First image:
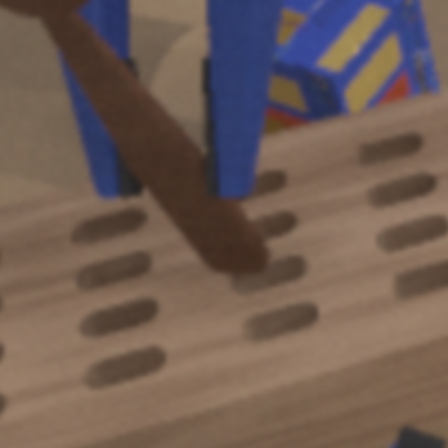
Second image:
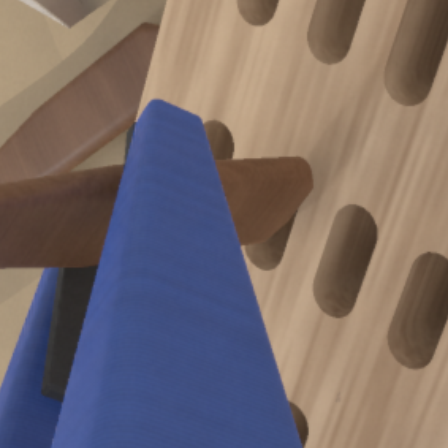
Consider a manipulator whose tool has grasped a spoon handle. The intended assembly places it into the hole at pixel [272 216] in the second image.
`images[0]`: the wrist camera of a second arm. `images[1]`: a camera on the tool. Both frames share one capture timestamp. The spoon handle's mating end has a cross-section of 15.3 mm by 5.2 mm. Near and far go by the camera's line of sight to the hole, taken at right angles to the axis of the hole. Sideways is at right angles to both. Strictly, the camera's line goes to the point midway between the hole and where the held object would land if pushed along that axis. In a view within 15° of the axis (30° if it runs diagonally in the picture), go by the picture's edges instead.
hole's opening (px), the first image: [269, 274]
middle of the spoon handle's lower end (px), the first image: [246, 268]
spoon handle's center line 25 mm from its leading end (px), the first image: [199, 205]
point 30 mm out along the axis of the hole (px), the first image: [231, 191]
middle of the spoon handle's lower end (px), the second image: [293, 198]
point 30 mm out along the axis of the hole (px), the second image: [131, 256]
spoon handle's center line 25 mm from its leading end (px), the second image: [183, 208]
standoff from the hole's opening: 0.7 mm
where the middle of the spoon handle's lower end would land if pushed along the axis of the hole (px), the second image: [296, 198]
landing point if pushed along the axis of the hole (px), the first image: [247, 270]
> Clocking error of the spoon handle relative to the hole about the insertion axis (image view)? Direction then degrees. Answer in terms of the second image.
CW 16.5 deg
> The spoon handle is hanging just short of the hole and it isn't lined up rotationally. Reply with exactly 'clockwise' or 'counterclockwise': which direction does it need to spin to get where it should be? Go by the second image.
counterclockwise
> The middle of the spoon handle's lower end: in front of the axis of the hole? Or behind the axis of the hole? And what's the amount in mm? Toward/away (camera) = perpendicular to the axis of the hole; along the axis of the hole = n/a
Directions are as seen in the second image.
in front, 5.2 mm
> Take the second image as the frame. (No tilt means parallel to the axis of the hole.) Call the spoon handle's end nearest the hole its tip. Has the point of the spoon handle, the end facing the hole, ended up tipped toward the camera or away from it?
Away from it
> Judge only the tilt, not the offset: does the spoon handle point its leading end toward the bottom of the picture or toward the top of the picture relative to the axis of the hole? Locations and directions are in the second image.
down
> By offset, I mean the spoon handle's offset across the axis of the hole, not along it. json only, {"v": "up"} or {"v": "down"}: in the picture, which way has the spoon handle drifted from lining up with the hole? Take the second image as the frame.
{"v": "up"}
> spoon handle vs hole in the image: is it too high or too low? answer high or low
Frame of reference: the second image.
high
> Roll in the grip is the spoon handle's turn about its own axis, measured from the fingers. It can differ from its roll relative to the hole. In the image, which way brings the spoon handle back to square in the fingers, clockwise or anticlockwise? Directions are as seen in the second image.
clockwise
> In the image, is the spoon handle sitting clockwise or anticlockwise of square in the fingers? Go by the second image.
anticlockwise
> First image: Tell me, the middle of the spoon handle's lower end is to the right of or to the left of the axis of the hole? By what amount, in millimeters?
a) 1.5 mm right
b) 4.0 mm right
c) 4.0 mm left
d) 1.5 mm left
c
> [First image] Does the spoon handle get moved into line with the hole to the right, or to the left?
right
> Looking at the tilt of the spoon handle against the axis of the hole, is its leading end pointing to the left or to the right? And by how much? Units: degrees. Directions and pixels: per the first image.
right, 7.1°
